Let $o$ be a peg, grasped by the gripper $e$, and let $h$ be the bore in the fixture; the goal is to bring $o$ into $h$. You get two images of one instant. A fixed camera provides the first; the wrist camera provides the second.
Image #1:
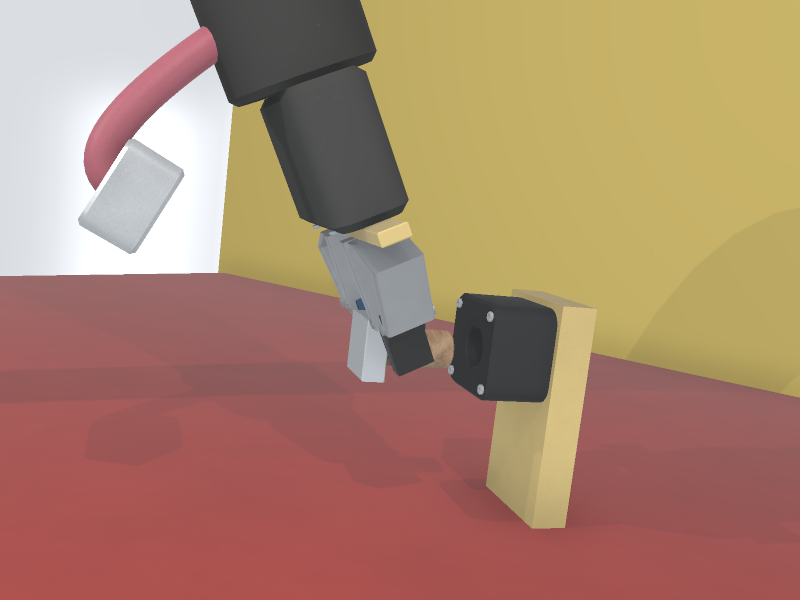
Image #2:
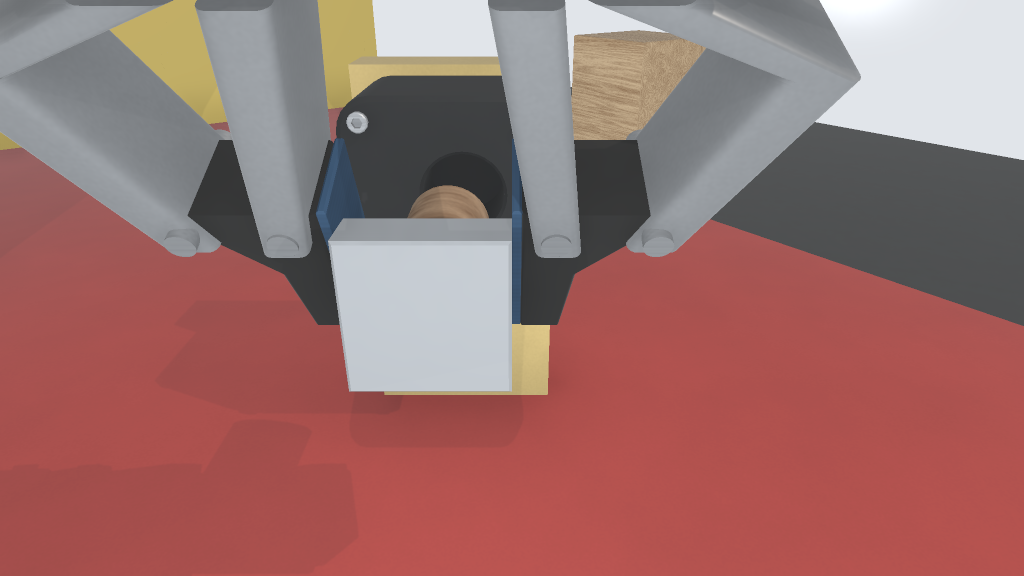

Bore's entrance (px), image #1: (473, 346)
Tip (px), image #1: (447, 349)
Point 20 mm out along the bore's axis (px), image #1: (433, 344)
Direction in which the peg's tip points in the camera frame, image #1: [0.95, 0.07, 0.31]
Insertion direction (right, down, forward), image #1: [0.95, 0.07, 0.31]
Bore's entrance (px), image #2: (463, 195)
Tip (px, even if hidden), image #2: (449, 223)
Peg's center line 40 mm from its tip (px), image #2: (427, 311)
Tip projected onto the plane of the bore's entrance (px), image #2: (453, 205)
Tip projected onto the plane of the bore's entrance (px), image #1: (471, 350)

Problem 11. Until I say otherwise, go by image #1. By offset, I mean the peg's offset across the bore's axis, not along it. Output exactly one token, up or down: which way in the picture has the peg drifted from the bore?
down

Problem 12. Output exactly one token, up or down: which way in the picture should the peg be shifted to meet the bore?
up

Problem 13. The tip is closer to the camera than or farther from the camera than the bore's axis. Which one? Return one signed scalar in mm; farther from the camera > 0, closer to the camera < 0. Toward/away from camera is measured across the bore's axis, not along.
2.7

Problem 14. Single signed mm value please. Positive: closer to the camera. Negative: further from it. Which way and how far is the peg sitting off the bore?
-2.7
